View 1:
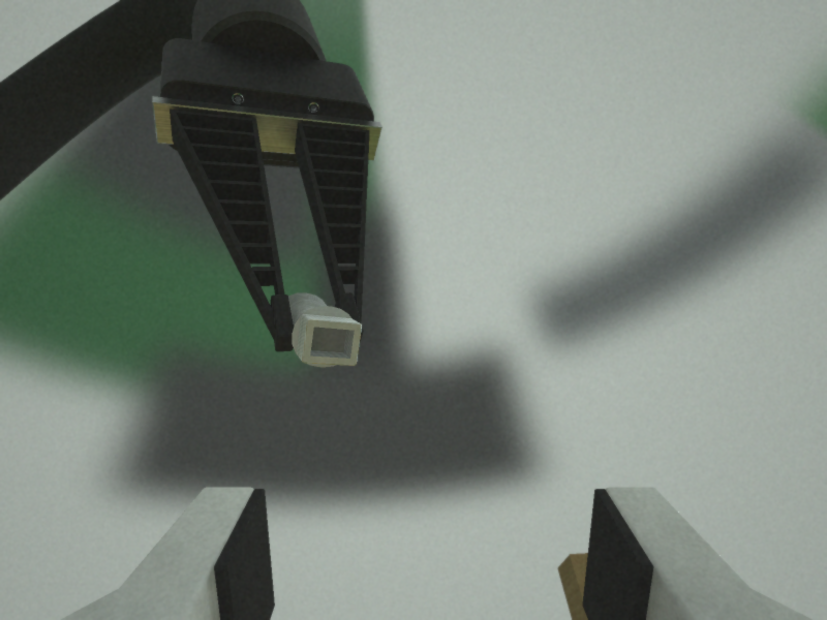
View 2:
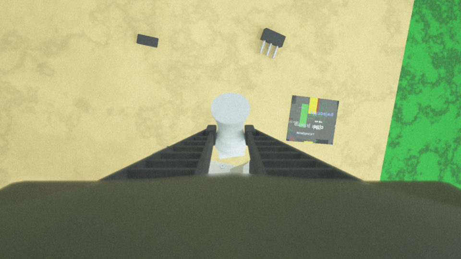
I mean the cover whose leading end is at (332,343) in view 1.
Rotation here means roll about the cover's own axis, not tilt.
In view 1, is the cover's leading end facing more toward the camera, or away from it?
toward
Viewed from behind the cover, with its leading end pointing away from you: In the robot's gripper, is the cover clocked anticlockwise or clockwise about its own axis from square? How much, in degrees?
anticlockwise, 8 degrees
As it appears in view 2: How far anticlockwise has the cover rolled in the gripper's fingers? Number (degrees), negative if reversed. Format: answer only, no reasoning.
8
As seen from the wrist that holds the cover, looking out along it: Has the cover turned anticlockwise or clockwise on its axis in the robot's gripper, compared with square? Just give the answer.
anticlockwise
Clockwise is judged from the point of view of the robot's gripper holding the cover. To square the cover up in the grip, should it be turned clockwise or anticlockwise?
clockwise
